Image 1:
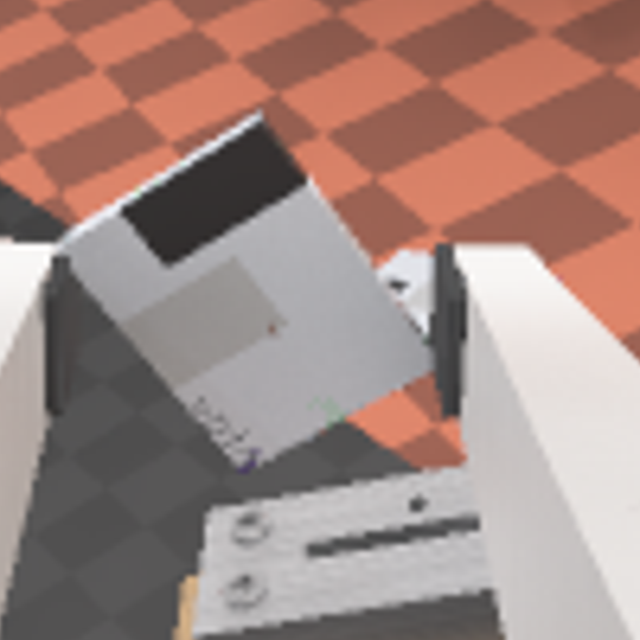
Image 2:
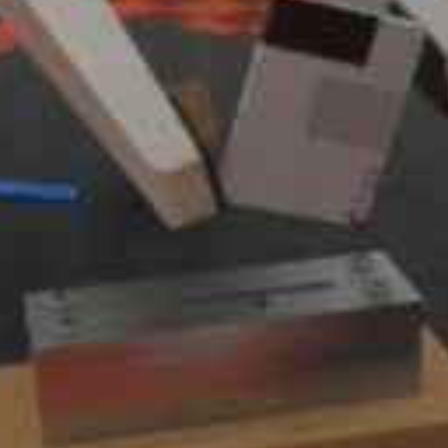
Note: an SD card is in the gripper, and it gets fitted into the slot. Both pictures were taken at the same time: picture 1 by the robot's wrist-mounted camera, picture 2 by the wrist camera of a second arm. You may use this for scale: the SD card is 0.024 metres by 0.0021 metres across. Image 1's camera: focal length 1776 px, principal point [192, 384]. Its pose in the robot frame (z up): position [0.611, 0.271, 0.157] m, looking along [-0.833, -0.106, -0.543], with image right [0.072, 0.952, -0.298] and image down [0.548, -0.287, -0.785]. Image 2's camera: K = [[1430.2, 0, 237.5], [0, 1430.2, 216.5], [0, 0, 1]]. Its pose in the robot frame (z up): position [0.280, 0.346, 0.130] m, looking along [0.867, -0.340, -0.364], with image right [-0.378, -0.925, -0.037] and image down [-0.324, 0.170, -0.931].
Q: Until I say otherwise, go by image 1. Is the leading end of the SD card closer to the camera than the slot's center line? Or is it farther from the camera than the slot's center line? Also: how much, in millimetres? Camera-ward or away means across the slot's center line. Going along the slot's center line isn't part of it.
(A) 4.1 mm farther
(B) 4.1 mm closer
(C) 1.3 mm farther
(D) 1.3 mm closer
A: A
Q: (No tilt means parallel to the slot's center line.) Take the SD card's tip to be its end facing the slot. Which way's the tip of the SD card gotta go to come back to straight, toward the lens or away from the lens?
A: Away
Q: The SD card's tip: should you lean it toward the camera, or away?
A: away
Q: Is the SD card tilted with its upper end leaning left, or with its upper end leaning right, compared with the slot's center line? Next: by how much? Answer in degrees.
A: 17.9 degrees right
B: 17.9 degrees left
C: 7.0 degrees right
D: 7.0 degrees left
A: B
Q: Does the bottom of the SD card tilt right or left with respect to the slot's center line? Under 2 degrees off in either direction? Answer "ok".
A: right
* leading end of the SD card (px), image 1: [340, 415]
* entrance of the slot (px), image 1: [418, 532]
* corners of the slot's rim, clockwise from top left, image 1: [304, 543], [536, 503], [538, 520], [303, 560]
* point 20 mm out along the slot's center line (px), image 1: [372, 381]
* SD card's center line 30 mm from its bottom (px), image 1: [167, 197]
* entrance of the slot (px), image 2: [256, 293]
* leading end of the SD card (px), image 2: [288, 211]
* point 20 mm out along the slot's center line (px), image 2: [251, 172]
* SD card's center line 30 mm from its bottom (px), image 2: [348, 21]
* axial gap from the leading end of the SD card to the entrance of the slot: 14.3 mm
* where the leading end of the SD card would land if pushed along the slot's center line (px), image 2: [290, 298]
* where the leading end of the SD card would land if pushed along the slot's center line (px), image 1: [374, 520]
